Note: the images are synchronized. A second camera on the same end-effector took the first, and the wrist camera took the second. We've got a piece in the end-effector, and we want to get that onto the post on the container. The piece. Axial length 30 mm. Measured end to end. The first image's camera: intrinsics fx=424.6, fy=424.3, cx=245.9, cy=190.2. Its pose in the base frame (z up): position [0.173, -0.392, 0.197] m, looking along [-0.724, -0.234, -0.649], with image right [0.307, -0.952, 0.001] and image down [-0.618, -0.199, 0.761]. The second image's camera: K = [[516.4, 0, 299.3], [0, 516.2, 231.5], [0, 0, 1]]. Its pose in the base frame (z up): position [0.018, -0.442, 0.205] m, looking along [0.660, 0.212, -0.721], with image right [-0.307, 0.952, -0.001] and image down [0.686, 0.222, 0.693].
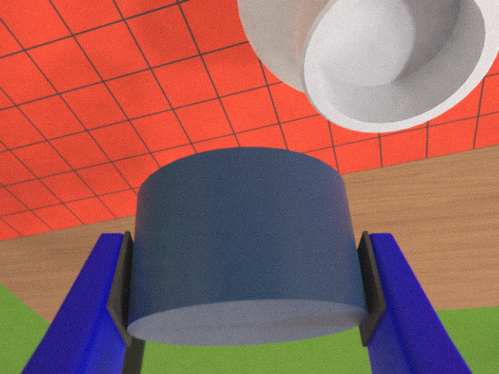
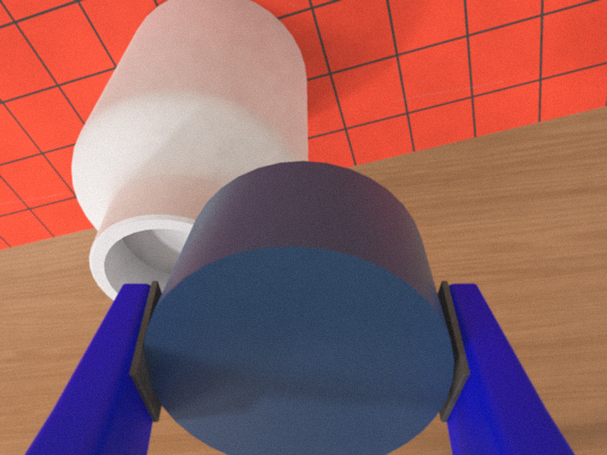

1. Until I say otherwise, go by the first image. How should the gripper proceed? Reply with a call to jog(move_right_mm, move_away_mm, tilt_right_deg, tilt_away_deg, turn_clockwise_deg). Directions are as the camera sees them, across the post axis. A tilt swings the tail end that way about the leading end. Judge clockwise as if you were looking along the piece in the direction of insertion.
jog(41.3, -16.6, 0, -13, 0)
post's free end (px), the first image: [398, 61]
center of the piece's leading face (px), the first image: [242, 202]
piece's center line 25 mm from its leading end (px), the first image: [247, 305]
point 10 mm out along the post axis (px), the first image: [409, 88]
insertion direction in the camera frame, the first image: [0.00, -0.76, 0.65]
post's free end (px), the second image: [173, 277]
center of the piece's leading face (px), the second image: [304, 269]
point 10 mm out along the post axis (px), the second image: [166, 306]
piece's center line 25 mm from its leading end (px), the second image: [298, 354]
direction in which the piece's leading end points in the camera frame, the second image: [0.05, -0.52, 0.85]
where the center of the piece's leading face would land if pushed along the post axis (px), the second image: [304, 205]
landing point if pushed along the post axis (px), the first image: [242, 144]

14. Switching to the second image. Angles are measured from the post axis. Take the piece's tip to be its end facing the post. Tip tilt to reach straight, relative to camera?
12° toward the camera.

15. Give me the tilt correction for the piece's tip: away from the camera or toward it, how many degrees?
Toward the camera, 12°
